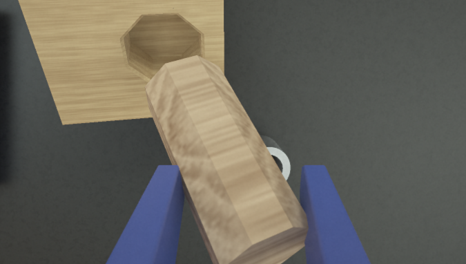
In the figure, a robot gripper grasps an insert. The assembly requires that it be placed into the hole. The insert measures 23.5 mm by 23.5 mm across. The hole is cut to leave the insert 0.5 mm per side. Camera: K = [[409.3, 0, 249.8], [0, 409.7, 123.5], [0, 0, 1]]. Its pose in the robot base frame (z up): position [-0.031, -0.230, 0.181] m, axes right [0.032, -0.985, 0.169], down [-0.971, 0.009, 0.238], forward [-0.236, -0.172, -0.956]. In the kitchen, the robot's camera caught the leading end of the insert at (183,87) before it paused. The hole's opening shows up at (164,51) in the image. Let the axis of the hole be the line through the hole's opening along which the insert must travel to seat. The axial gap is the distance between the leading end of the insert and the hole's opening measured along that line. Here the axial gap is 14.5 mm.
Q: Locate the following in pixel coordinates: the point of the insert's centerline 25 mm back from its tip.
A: (214,148)
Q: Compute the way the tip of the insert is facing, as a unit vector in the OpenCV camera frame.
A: [-0.43, -0.73, 0.54]
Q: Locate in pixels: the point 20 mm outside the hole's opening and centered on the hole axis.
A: (165,87)
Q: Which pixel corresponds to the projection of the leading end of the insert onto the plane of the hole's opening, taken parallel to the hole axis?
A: (181,61)
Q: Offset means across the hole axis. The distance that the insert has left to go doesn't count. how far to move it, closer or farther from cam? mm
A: closer, 4.3 mm
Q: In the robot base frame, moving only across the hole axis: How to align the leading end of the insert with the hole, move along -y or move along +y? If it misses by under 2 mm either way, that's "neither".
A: +y
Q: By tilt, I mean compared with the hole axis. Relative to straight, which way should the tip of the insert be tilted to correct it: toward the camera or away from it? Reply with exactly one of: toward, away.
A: away
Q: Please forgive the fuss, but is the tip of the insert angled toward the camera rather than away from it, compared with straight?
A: Yes
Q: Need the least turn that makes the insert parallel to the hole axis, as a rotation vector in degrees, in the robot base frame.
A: [-15, 9, -7]
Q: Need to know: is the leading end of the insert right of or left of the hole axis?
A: Right
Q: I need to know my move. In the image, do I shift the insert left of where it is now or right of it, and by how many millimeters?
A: Left of it, 5.5 mm
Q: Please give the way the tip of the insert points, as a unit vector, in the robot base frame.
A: [0.57, 0.32, -0.76]
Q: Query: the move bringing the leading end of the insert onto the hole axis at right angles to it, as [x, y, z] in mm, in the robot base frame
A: [3.5, 5.6, 2.1]
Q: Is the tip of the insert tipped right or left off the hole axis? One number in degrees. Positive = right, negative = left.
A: -16
